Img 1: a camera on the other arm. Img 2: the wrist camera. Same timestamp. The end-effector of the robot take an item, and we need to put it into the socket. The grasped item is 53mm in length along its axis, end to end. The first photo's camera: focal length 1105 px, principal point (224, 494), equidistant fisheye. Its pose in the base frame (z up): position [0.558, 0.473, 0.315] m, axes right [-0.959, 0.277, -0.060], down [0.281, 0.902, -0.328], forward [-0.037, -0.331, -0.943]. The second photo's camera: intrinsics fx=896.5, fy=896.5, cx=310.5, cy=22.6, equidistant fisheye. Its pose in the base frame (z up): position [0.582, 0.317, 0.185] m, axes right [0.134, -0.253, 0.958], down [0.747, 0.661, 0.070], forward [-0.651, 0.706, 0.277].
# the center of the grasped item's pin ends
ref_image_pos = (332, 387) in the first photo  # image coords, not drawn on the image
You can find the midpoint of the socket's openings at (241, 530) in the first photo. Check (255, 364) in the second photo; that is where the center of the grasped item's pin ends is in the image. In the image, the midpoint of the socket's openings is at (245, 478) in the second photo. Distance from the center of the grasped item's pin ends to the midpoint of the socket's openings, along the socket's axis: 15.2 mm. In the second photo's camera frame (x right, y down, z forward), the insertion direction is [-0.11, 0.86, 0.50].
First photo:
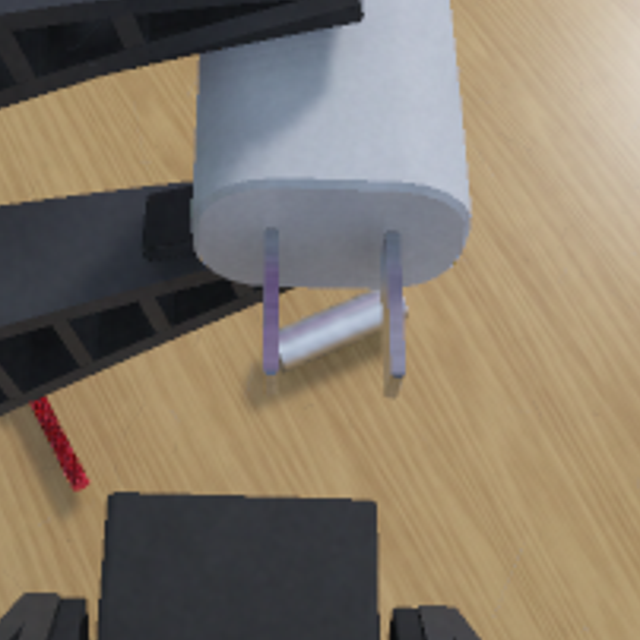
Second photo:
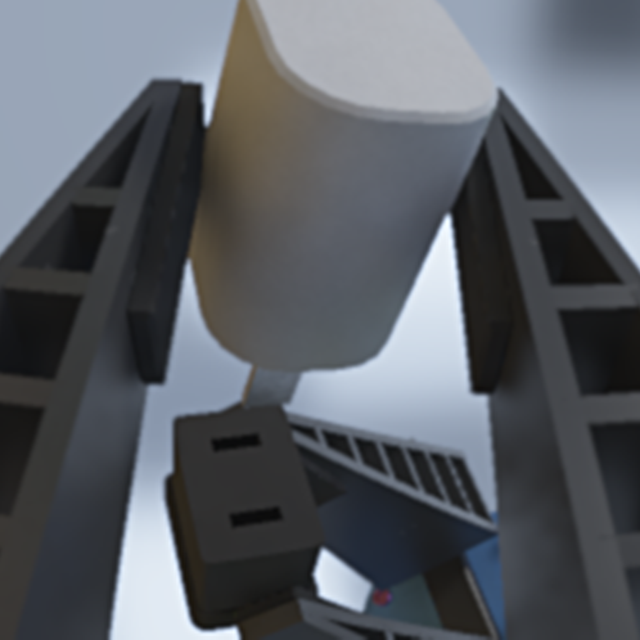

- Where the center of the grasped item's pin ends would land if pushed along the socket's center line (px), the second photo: (247, 426)
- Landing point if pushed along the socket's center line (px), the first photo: (334, 524)
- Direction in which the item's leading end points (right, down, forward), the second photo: [-0.25, 0.85, 0.46]
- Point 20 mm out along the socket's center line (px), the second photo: (255, 398)
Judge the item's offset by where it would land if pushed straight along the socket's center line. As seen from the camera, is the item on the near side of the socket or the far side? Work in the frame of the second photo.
far
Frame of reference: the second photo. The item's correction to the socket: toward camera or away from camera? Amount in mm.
Toward camera, 9.1 mm.
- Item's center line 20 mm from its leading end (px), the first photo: (330, 217)
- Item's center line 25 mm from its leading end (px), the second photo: (300, 232)
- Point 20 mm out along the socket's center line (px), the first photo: (246, 355)
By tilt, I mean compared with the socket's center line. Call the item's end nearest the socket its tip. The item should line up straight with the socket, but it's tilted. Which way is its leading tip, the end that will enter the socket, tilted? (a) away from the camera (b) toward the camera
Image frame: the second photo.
b
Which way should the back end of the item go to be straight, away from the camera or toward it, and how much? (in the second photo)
Toward the camera, 2 degrees.
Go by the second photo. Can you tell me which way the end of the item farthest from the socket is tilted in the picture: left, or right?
Right
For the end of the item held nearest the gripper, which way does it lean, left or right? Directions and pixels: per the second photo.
right
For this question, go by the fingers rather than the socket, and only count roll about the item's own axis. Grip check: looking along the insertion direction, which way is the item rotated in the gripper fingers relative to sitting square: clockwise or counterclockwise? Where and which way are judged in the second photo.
Counterclockwise
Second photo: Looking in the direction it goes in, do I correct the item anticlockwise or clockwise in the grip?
clockwise
